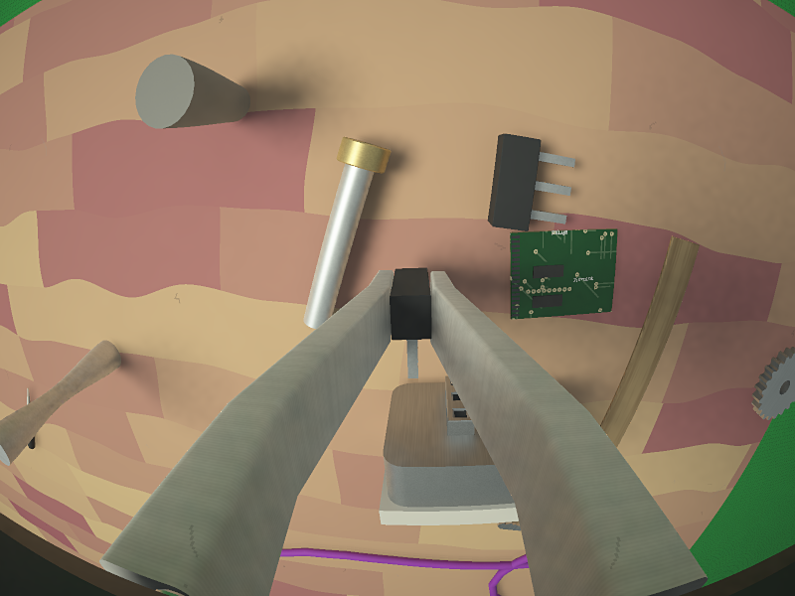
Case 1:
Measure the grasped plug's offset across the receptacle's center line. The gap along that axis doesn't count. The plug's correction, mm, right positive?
18.2 mm

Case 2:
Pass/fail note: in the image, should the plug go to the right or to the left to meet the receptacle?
To the right

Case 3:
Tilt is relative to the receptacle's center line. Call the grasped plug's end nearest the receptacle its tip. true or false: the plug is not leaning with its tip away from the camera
true

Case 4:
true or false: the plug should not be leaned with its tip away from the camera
false

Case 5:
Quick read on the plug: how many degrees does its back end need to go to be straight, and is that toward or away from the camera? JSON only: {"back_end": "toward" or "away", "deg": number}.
{"back_end": "toward", "deg": 3}

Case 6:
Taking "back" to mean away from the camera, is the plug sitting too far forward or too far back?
too far forward

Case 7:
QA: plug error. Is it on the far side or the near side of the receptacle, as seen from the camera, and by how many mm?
Near side, 8.9 mm

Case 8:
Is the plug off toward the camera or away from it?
toward
